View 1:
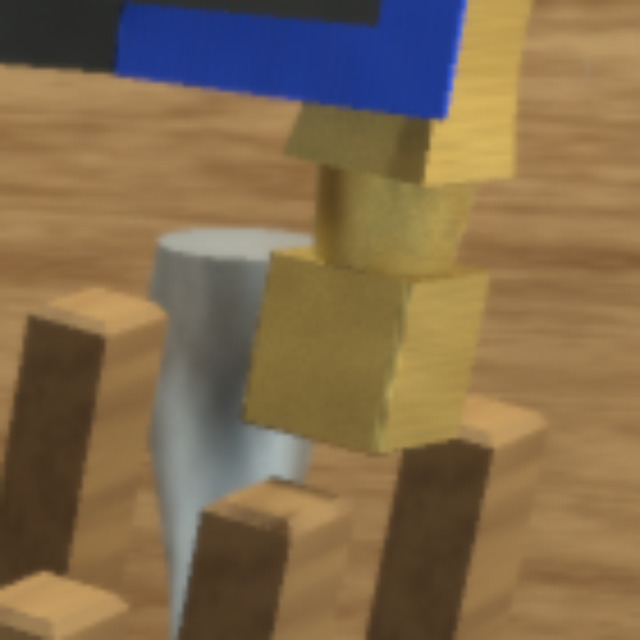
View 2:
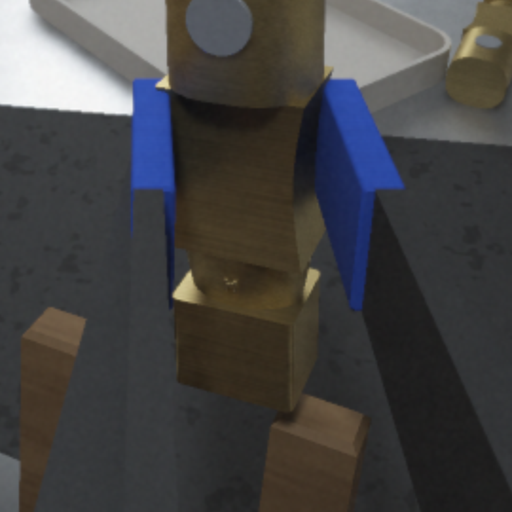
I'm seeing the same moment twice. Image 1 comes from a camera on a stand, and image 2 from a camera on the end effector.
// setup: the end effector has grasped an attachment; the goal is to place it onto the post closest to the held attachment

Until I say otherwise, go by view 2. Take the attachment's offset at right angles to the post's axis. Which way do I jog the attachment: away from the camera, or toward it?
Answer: toward

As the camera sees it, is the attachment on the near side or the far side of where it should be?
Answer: the far side

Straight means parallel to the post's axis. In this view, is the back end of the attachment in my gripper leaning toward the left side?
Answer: Yes

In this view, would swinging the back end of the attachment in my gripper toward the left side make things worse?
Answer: Yes

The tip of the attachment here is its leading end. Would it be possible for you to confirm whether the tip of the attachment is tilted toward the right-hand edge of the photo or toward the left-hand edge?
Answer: It is tilted toward the right-hand edge.

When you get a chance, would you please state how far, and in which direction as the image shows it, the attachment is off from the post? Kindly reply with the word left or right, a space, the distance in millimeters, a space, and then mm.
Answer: left 15.1 mm

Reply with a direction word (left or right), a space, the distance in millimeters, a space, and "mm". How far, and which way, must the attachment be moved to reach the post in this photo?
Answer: right 15.1 mm

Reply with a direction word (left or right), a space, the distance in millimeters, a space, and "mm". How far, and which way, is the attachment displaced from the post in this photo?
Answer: left 15.1 mm

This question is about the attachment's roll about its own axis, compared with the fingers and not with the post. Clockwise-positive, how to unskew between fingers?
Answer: -25°

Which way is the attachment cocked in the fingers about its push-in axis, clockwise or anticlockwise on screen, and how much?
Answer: clockwise, 25°
